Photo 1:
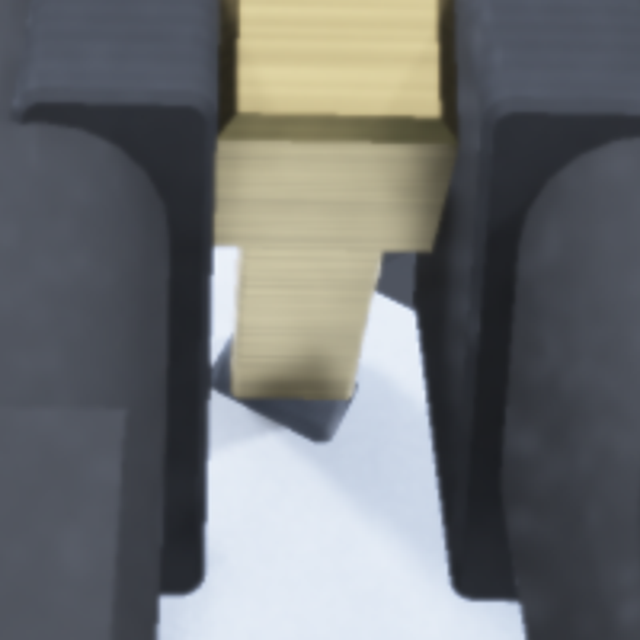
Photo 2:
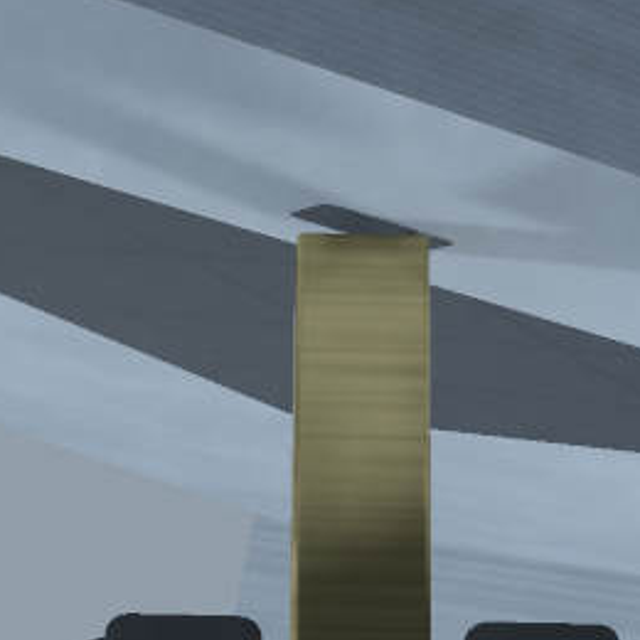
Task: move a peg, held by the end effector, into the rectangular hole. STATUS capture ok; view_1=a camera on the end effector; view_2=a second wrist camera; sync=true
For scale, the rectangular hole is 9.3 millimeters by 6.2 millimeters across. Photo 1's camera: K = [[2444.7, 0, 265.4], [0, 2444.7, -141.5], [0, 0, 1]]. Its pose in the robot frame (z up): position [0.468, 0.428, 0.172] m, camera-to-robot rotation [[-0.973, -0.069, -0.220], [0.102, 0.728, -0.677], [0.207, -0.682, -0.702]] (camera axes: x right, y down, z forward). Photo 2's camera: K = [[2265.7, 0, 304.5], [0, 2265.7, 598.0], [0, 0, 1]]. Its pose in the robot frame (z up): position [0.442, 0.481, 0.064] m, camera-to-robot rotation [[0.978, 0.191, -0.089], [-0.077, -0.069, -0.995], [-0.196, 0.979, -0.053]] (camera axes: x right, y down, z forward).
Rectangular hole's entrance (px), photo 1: [283, 382]
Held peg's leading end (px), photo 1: [292, 361]
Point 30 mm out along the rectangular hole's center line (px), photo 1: [392, 108]
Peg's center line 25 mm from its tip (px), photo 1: [310, 230]
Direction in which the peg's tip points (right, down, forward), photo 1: [-0.03, 0.48, 0.87]
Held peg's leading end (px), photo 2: [361, 252]
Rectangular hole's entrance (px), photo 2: [371, 228]
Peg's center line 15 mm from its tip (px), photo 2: [360, 477]
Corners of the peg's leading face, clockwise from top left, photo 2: [297, 232], [430, 235], [423, 272], [295, 269]
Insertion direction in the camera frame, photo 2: [0.20, -0.98, 0.05]
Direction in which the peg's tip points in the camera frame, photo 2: [0.01, -0.95, 0.31]
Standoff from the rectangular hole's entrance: 1.4 mm
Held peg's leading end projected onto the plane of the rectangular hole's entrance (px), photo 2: [366, 230]
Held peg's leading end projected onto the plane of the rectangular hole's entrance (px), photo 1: [287, 373]
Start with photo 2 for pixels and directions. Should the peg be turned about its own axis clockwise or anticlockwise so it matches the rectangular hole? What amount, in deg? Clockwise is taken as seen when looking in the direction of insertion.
Clockwise, 26°
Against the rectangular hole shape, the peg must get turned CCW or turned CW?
CW
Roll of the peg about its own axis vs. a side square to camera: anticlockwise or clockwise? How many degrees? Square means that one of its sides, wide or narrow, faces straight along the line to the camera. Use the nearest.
Clockwise, 3°
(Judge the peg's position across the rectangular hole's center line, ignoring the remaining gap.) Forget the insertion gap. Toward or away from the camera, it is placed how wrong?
Too far away from the camera
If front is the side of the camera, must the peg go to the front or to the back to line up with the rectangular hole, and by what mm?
To the front, 0.7 mm.
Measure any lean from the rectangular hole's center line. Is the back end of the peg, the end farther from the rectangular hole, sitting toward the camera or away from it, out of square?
Toward the camera
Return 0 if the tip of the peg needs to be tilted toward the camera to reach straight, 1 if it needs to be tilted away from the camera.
0
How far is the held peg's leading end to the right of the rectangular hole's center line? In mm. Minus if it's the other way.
-0.3
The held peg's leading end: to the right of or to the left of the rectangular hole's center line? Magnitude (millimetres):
Left, 0.3 mm
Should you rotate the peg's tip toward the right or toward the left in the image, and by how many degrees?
Toward the right, 10°
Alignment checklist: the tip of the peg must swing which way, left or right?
right
